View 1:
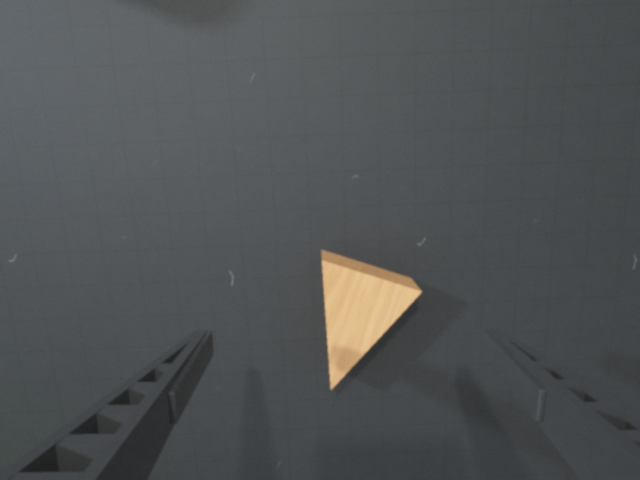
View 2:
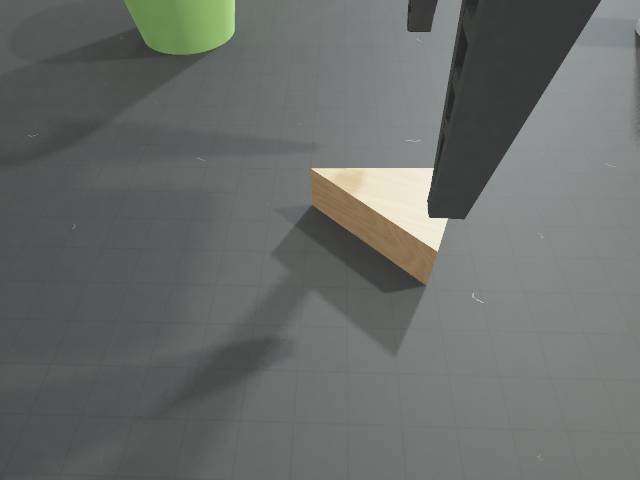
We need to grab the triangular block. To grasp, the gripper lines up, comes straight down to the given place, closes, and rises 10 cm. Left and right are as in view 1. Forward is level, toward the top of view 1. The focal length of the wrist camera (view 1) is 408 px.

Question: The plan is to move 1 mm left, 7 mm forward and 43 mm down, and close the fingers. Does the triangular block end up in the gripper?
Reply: Yes

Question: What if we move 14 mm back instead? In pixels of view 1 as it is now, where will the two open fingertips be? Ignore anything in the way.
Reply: (215, 378) and (476, 376)

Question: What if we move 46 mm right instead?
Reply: (347, 341) and (612, 340)
